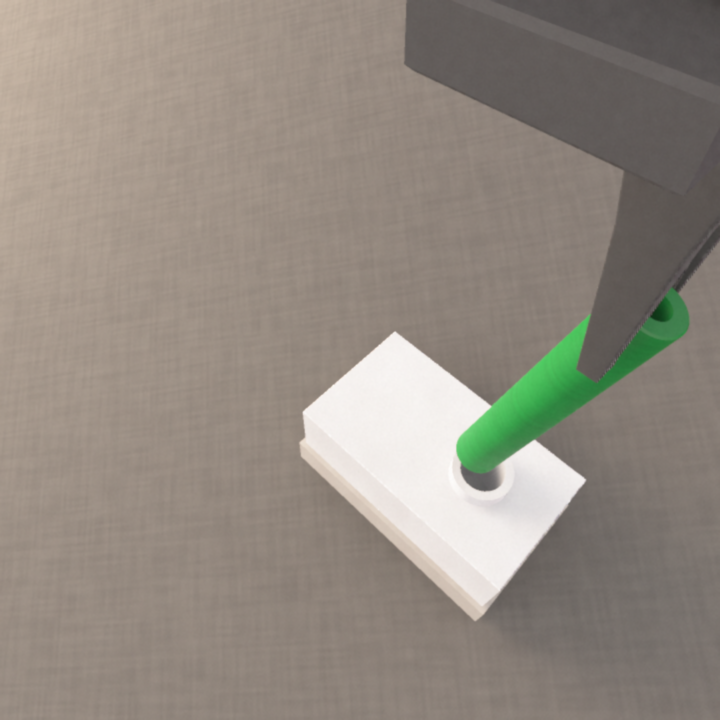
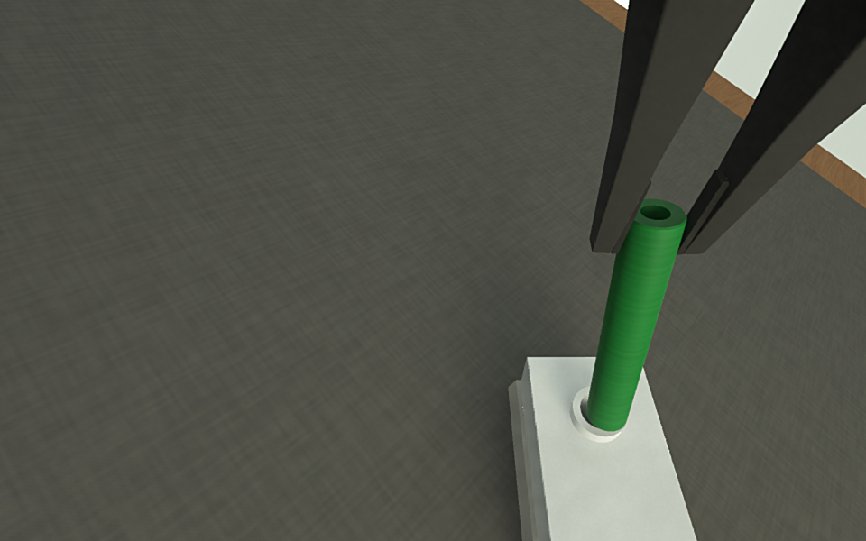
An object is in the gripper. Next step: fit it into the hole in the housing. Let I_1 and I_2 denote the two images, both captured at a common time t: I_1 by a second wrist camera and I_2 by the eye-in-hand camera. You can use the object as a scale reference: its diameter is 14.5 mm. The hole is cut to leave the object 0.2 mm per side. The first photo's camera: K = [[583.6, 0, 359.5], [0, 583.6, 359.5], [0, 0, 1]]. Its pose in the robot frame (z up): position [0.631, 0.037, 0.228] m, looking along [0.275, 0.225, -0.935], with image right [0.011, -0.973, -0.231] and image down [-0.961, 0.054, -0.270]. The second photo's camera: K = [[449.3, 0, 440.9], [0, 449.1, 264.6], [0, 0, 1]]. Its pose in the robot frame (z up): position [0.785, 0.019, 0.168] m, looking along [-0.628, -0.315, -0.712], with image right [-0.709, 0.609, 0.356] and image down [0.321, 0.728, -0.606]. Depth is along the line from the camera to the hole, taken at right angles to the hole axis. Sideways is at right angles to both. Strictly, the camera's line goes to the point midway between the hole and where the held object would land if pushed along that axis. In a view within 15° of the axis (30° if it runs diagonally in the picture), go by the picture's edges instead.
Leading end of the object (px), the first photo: (477, 451)
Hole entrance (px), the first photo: (483, 469)
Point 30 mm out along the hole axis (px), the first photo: (505, 429)
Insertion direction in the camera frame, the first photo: [-0.03, 0.54, 0.84]
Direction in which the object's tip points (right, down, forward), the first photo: [-0.21, 0.45, 0.87]
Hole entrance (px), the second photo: (599, 410)
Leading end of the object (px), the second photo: (606, 413)
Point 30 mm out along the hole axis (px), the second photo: (621, 374)
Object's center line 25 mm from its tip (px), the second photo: (616, 370)
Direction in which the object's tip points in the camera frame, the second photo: [0.09, 0.78, 0.62]
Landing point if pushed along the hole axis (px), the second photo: (601, 421)
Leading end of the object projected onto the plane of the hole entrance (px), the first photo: (472, 460)
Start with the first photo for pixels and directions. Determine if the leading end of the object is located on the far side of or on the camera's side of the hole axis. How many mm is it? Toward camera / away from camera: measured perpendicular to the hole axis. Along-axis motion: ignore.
1.3 mm to the far side
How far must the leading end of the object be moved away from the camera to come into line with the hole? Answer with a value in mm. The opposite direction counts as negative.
-1.3
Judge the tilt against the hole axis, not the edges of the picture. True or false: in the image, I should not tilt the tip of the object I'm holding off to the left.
True
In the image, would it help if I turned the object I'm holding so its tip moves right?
Yes
